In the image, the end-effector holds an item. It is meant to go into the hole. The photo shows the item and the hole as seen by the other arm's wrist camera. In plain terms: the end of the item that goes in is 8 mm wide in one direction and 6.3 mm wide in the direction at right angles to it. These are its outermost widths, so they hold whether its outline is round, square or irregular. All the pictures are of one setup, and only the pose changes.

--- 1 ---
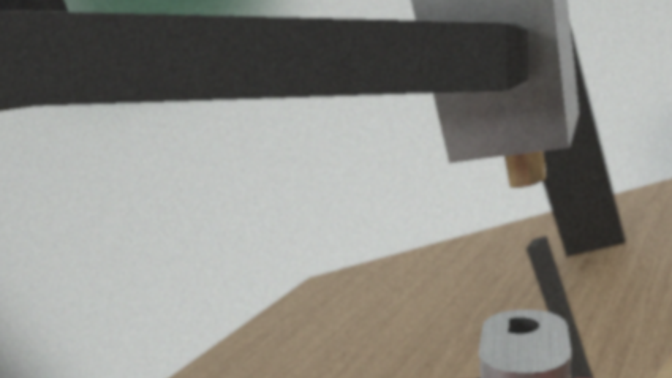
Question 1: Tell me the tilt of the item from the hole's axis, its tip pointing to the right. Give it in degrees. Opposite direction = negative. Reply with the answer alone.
9

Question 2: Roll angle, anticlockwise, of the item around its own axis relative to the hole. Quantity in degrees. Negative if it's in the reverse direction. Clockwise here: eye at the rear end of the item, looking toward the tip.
-8

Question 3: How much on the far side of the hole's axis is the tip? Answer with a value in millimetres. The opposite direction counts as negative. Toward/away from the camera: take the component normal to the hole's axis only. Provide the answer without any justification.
-1.0

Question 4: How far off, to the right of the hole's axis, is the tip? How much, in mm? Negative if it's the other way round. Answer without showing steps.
1.0

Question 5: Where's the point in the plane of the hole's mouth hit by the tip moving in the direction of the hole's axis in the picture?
x=524, y=327

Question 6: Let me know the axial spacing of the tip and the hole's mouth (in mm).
29.4

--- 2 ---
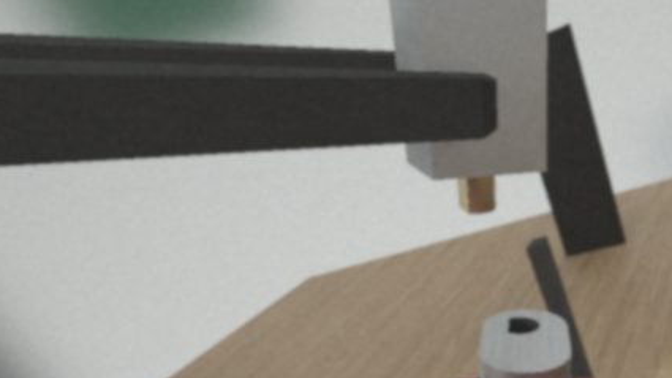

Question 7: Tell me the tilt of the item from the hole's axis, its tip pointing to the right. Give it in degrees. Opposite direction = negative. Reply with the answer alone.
1

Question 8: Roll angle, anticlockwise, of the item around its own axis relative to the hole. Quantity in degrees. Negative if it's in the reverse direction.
21

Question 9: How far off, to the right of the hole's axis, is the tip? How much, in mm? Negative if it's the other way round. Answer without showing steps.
-8.3

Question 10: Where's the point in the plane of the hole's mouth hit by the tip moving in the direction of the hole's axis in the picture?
x=480, y=325

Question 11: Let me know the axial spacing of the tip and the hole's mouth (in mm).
24.0

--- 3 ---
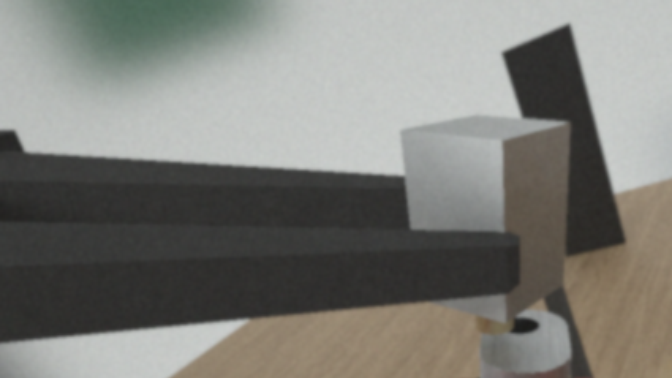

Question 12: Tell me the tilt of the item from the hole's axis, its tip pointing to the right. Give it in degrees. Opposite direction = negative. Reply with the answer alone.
0

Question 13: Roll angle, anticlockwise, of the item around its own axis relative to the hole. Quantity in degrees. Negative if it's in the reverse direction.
-32

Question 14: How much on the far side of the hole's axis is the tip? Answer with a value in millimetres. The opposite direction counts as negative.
-4.7

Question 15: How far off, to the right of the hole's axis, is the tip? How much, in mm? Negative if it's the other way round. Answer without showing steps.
-5.3

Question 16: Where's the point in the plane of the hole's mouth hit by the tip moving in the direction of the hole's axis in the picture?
x=494, y=335

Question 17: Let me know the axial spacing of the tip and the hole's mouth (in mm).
2.1

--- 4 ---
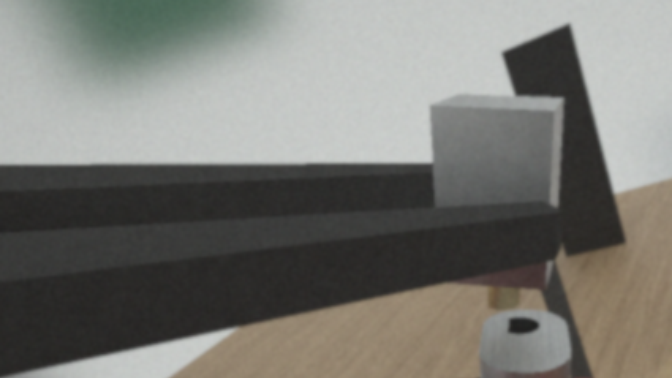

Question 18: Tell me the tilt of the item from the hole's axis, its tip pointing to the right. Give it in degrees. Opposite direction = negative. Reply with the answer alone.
-2

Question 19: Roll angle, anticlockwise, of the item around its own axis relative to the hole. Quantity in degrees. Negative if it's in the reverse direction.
-7

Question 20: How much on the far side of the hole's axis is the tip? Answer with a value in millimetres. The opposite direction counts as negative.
0.2

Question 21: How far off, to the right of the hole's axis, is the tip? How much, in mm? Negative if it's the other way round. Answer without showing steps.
-3.8

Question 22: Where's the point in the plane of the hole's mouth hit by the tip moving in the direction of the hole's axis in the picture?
x=501, y=325

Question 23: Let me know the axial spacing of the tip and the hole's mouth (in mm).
5.2

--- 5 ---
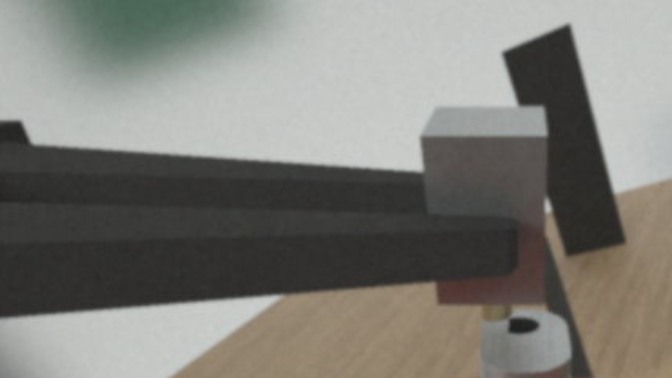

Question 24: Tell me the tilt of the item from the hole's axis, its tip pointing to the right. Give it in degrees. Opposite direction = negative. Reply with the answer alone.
0

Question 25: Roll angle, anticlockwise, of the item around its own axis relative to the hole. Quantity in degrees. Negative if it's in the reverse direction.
0

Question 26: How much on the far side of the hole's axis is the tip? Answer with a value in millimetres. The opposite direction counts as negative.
0.4

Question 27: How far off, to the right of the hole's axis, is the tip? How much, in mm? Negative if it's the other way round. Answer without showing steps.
-5.4

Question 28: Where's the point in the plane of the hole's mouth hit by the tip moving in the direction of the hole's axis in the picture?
x=494, y=325

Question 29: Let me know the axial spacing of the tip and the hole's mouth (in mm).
2.8

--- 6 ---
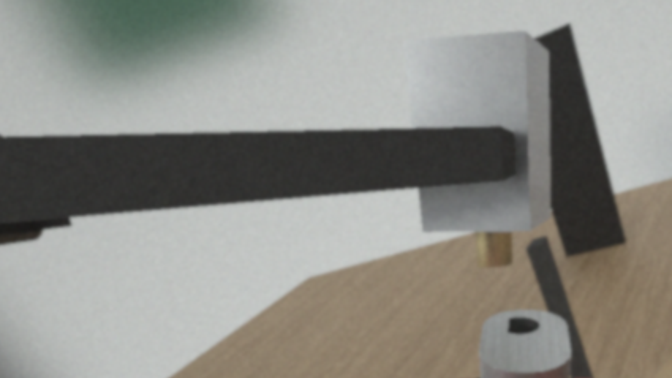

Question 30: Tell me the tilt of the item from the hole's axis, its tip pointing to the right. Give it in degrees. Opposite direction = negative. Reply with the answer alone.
1

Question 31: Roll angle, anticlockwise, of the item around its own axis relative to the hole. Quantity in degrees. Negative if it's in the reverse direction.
-12

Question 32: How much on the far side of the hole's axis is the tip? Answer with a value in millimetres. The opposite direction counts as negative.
-0.3

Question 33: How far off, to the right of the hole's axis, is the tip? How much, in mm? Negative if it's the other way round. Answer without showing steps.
-5.2

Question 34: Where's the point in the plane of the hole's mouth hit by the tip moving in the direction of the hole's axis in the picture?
x=495, y=326

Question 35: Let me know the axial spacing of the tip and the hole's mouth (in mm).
13.6

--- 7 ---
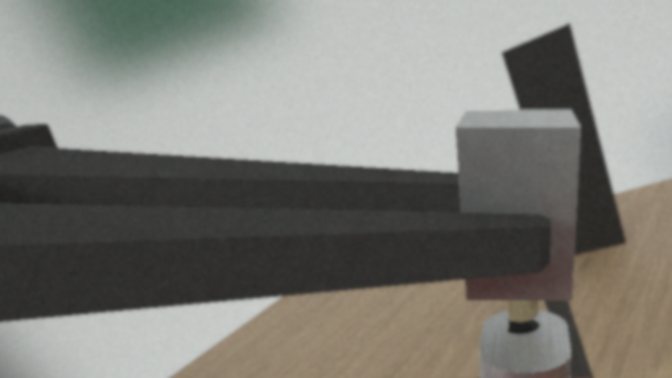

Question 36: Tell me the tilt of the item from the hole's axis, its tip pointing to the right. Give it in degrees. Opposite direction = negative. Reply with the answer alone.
0

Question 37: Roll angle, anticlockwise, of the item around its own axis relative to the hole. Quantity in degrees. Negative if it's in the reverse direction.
0

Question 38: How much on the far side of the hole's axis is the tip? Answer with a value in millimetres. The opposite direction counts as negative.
0.0

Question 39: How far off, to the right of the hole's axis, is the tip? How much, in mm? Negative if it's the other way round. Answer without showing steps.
0.0

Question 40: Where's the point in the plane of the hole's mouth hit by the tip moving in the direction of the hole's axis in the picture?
x=519, y=325

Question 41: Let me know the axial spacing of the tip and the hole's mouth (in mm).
2.7

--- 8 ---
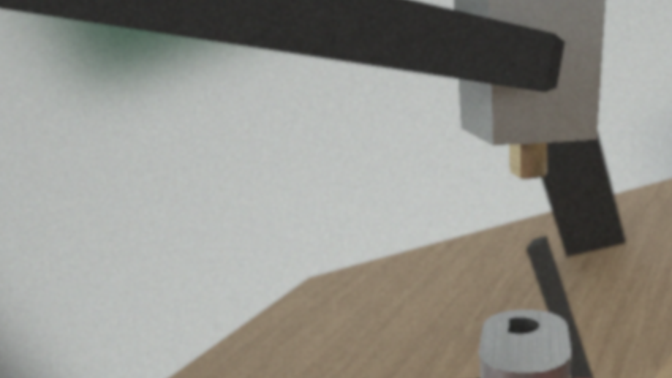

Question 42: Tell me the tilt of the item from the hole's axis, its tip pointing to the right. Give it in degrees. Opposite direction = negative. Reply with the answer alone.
0

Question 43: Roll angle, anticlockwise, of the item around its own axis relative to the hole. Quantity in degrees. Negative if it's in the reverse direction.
20

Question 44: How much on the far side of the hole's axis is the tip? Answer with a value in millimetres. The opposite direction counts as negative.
9.7

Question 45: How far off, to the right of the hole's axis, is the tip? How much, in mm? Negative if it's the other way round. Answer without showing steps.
1.3

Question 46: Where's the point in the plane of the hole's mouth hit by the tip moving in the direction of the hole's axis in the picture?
x=525, y=306

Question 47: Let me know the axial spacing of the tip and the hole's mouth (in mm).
28.2
